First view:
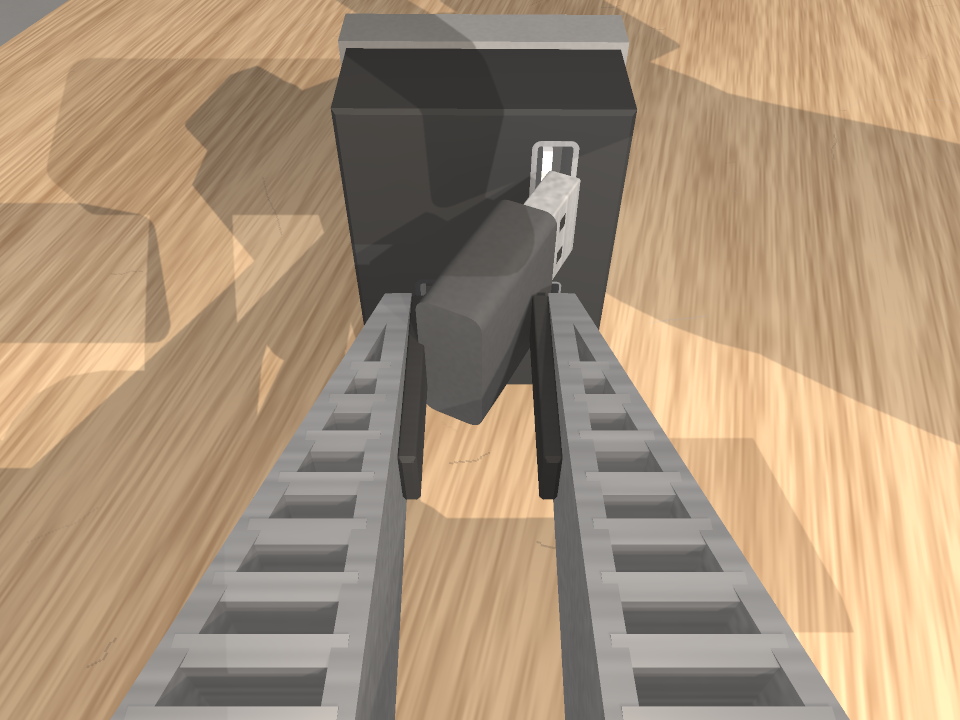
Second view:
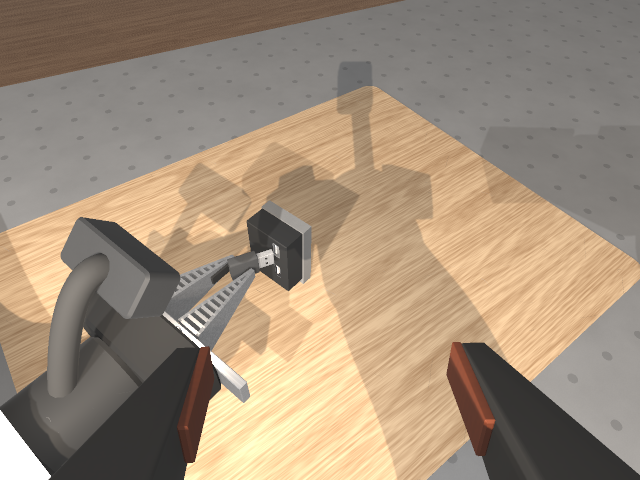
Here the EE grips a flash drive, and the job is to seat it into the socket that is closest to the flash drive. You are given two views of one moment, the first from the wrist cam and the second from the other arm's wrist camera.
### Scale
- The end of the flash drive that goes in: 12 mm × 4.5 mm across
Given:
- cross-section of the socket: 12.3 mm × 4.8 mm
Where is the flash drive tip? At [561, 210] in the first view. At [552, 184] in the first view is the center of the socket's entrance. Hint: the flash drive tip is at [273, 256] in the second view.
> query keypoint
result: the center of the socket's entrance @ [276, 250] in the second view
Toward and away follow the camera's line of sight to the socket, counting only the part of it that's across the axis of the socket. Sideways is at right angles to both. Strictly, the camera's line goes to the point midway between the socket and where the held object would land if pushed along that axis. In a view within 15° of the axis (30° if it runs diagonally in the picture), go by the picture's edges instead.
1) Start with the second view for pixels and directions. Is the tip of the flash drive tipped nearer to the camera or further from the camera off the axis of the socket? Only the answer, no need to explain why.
nearer
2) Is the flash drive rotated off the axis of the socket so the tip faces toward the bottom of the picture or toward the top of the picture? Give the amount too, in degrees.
23° down
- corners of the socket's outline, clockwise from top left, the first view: [538, 145], [573, 146], [565, 220], [532, 220]
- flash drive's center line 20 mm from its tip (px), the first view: [498, 300]
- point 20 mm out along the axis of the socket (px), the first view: [563, 280]
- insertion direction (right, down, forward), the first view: [0.00, -0.74, 0.67]
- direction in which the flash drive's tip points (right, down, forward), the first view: [0.45, -0.66, 0.60]
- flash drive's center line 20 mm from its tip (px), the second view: [246, 264]
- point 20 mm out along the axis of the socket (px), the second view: [257, 267]
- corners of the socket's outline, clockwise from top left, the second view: [273, 243], [278, 247], [279, 257], [274, 254]
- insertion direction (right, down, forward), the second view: [0.63, -0.58, 0.52]
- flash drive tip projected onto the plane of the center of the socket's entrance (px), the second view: [277, 252]
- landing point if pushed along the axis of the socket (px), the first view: [559, 191]
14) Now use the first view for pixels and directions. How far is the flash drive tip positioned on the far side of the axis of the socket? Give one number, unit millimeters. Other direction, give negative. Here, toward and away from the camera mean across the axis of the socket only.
1.2
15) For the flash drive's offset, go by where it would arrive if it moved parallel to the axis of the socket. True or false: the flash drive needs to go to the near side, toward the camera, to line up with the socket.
True
